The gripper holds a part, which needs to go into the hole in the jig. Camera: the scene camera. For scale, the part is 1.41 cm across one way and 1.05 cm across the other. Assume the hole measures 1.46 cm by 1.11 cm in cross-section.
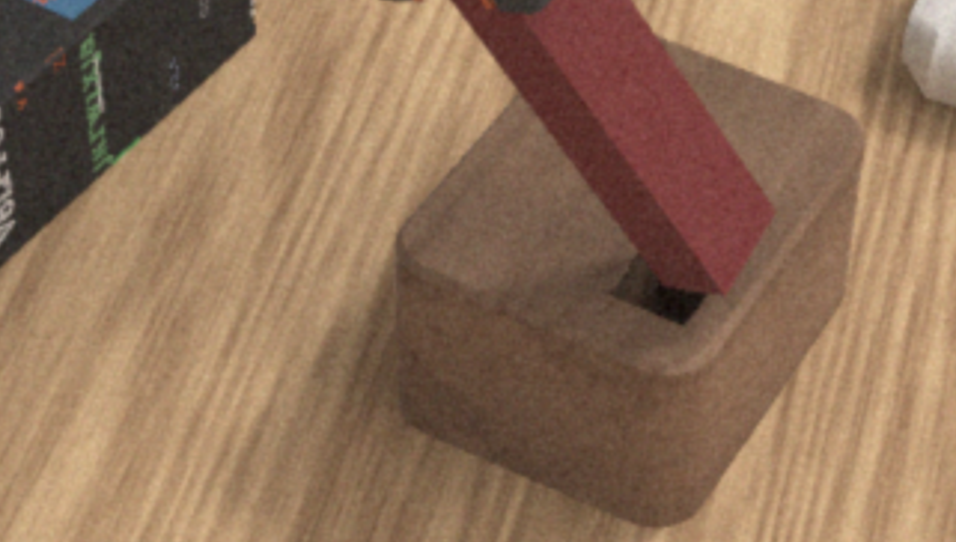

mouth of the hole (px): (672, 274)
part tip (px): (720, 248)
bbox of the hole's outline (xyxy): [608, 225, 735, 325]
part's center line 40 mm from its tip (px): (574, 44)
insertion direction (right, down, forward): [-0.12, 0.72, 0.69]
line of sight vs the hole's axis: 44°
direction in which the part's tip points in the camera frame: [0.39, 0.63, 0.67]
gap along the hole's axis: 0.0054 m
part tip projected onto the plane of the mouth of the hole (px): (717, 277)
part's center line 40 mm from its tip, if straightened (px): (740, 16)
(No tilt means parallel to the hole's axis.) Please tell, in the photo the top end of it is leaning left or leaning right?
left
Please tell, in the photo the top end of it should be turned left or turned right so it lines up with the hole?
right
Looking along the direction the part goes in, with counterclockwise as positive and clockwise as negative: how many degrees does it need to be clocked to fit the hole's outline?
4°
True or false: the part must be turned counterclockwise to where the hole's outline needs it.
True
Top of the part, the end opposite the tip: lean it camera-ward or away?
Away
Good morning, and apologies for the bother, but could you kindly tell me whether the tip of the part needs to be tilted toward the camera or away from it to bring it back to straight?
Toward
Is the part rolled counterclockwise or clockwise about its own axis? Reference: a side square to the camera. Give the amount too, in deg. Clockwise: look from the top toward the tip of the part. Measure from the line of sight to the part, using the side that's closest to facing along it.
counterclockwise, 34°
